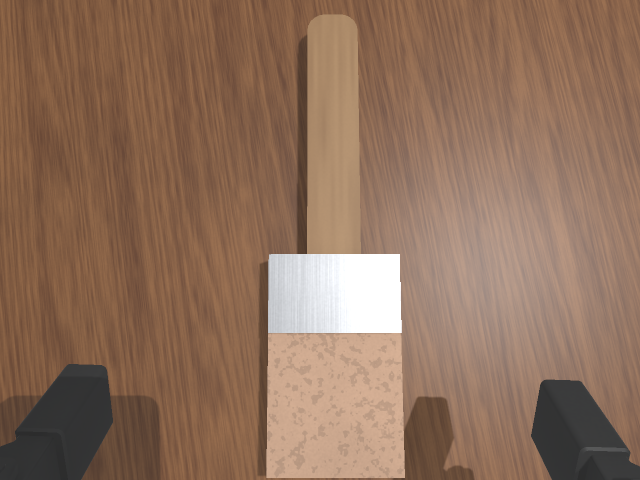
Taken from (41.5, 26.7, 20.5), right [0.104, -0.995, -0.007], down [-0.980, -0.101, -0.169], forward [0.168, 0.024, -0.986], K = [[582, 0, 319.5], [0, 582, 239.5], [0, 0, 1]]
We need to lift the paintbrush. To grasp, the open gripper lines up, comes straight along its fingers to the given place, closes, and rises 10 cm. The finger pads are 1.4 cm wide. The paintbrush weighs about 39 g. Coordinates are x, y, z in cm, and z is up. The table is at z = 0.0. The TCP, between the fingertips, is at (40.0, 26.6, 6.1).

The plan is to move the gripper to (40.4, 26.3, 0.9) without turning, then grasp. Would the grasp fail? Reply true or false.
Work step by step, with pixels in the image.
Open fingertips: (179, 368) and (488, 378)
Their height above the table: 0.9 cm
Way in: clear.
The fingers overlap it by 0.8 cm from their tips.
Width at the pads: 4.3 cm
Once gripped, the pads press on it head-on.
Weight: about 39 g
Center of mass: (333, 271)
The pads can hold that.
Answer: false
